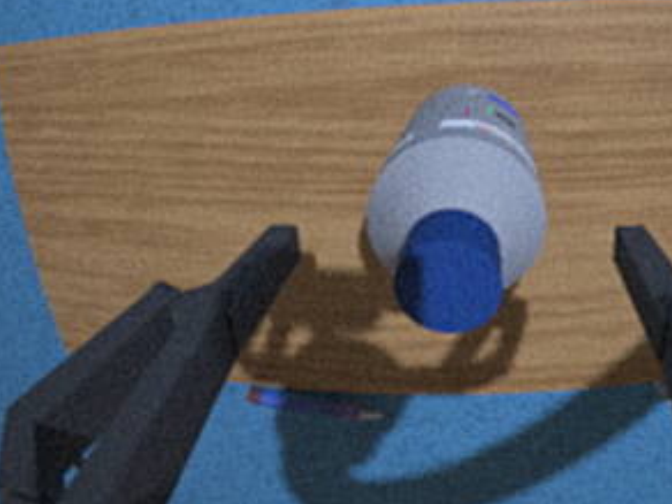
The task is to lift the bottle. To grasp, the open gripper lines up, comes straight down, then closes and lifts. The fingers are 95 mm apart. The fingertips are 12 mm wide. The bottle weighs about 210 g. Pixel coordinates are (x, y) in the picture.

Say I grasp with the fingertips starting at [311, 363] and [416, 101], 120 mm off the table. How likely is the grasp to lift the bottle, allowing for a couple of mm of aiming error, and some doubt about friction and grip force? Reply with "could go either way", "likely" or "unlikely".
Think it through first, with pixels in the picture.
Way in: clear.
Between the pads: nothing. They close 6 mm to the side of it.
Answer: unlikely
